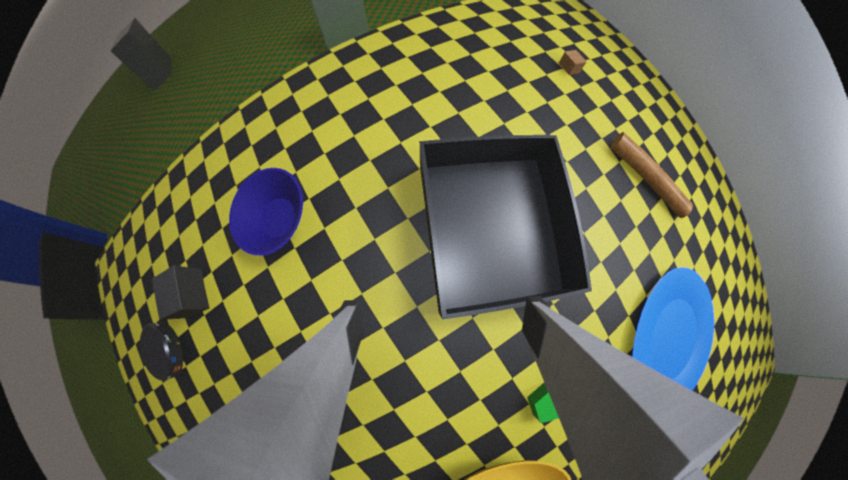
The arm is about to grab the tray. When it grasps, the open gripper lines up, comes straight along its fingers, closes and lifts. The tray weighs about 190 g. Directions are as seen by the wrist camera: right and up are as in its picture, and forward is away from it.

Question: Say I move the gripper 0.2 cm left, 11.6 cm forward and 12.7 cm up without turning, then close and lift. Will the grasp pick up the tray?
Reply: No

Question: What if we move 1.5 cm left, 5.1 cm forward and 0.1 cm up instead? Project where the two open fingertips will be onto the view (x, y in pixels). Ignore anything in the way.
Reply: [357, 295] and [476, 294]

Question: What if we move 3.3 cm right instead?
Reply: [431, 319] and [580, 309]

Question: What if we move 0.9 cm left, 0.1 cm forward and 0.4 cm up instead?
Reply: [344, 309] and [506, 307]

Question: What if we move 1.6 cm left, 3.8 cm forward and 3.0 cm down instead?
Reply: [351, 345] and [475, 344]

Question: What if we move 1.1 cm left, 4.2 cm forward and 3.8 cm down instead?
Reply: [361, 354] and [481, 353]

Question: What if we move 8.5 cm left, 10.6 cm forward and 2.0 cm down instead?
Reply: [298, 302] and [382, 305]

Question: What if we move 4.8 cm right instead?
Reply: [462, 318] and [601, 306]

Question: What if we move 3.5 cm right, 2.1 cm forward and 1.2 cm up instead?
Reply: [433, 287] and [566, 281]
